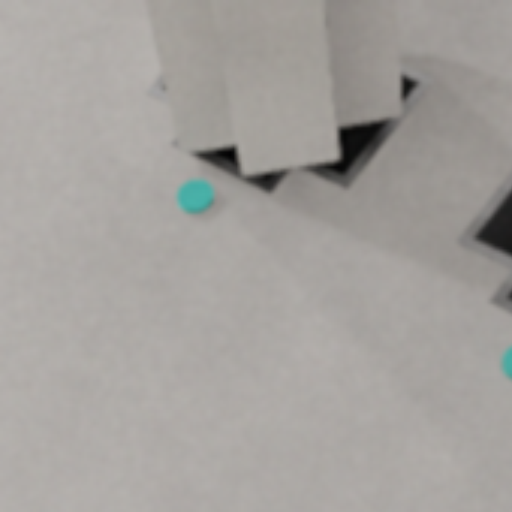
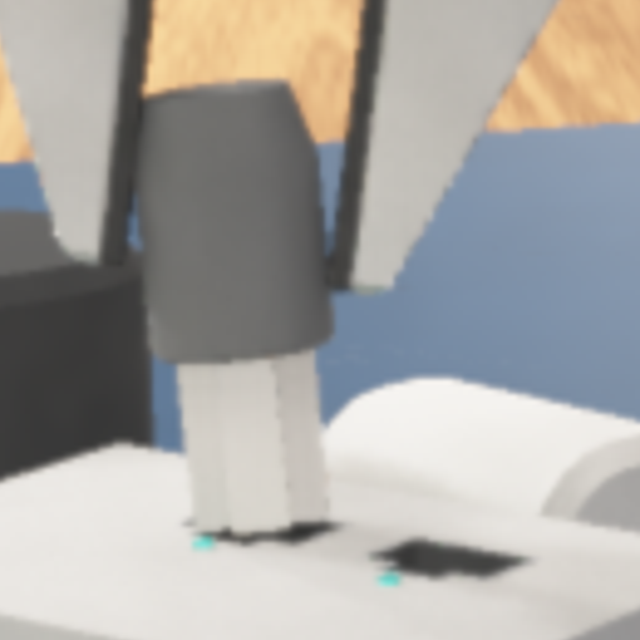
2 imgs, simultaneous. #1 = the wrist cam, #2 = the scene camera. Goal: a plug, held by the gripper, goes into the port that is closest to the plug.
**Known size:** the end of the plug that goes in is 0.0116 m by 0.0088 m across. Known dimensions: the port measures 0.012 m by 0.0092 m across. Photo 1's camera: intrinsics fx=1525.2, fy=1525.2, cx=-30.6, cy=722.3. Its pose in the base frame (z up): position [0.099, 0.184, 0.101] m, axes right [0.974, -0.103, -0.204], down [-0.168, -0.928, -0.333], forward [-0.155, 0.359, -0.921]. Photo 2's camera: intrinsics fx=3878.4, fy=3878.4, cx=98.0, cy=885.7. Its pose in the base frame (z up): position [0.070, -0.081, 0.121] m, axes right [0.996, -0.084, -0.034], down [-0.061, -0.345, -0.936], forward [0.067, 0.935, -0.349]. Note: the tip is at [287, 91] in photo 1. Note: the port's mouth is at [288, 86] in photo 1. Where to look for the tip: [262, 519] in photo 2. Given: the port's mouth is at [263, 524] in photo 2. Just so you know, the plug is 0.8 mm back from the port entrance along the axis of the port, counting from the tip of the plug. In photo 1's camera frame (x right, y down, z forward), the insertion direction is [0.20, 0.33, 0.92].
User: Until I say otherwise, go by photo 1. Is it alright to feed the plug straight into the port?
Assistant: No. Tilt the plug's top 5° right and 3° towards the camera, pivoting on its tip. Twist it 37° clockwise, as seen from its top. Shift the plug 1.1 mm away from the camera. Then push it straight in.
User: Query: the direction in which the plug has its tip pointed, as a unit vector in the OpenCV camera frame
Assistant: [0.28, 0.38, 0.88]
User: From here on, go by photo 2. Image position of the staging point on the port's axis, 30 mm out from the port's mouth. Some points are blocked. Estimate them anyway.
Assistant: [257, 180]
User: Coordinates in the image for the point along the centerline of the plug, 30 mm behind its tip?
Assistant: [226, 172]
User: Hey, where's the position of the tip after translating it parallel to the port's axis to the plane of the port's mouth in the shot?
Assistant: [262, 527]
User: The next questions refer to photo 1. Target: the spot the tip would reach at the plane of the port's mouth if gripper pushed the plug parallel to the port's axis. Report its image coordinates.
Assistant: [287, 101]
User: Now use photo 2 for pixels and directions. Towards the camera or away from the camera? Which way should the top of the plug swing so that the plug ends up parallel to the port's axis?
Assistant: towards
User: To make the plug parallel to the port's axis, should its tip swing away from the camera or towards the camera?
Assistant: away
